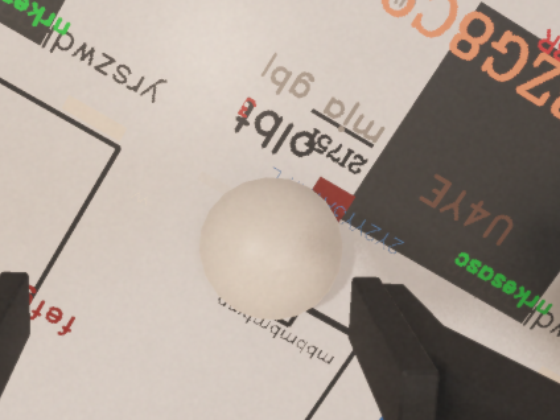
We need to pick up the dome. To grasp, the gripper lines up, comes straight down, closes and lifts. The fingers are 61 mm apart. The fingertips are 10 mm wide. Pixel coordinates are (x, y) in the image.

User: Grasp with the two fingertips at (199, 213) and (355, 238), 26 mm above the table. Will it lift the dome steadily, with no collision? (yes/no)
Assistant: no
